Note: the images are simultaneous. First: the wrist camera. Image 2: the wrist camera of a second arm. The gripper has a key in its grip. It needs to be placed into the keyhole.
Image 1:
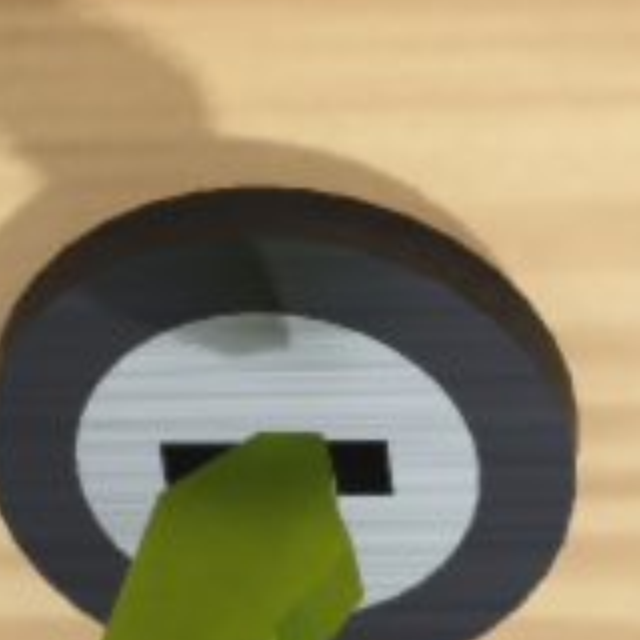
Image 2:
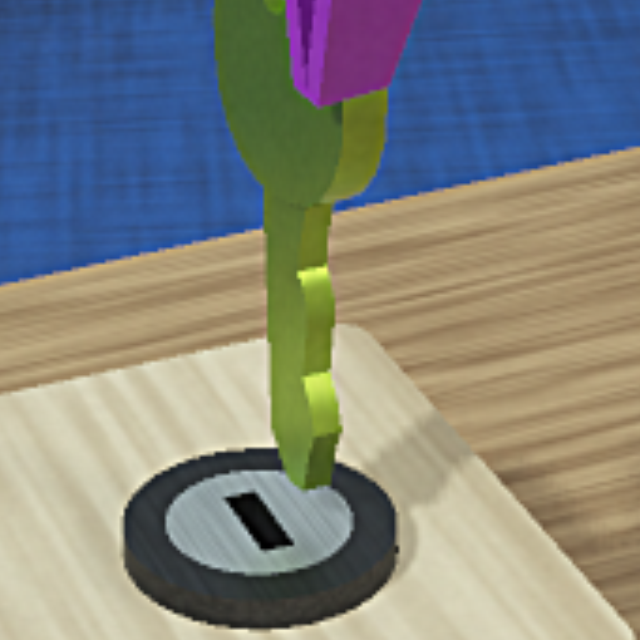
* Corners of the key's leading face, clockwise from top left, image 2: [288, 480], [315, 474], [330, 485], [302, 491]
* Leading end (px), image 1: [297, 458]
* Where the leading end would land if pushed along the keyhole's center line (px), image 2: [309, 520]
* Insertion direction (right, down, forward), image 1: [0.13, -0.51, 0.85]
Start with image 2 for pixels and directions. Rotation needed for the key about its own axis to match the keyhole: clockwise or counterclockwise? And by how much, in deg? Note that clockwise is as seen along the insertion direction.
Clockwise, 5 degrees
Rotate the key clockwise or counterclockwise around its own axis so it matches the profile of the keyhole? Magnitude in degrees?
Clockwise, 5 degrees
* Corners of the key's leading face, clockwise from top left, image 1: [258, 431], [323, 433], [335, 485], [271, 484]
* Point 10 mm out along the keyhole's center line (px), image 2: [256, 400]
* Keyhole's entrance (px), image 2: [258, 521]
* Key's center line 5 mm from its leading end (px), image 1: [259, 567]
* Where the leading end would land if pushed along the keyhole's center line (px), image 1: [304, 389]
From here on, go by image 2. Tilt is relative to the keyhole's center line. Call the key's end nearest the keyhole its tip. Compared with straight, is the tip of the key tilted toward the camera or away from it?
The tip is tilted 9° toward the camera.
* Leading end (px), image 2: [309, 483]
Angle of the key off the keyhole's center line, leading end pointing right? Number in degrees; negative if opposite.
1
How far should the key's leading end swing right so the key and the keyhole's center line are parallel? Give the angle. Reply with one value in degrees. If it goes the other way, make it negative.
-1
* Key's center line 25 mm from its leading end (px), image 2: [299, 140]
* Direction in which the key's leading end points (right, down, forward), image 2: [0.10, 0.93, 0.36]
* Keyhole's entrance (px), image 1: [276, 468]
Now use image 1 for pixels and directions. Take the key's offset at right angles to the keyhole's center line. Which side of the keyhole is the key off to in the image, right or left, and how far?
Right, 0.6 mm
